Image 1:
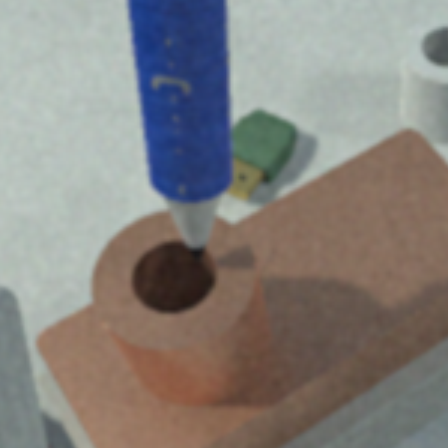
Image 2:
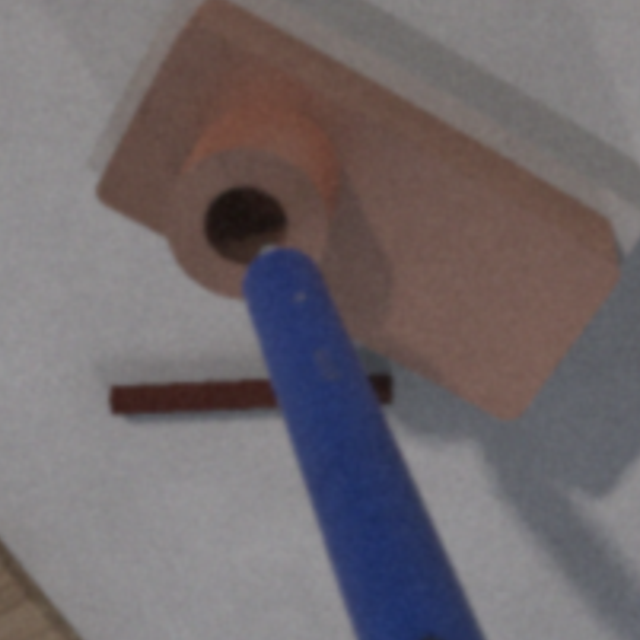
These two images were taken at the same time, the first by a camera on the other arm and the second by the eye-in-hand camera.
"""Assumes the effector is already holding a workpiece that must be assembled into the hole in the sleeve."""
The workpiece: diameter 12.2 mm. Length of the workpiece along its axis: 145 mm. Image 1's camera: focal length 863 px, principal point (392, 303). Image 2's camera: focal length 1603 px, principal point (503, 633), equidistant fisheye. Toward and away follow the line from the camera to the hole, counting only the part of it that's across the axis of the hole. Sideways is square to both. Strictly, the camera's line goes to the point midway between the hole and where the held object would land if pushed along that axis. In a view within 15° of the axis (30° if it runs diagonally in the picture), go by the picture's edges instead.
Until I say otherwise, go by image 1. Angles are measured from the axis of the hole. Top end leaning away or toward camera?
away
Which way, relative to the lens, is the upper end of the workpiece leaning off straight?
Away from the lens
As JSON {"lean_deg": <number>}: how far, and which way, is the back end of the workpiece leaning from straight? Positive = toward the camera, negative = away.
{"lean_deg": -11}
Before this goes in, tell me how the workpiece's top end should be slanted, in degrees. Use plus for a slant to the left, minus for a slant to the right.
+10°
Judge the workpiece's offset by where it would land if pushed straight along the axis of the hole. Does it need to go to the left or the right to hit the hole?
left
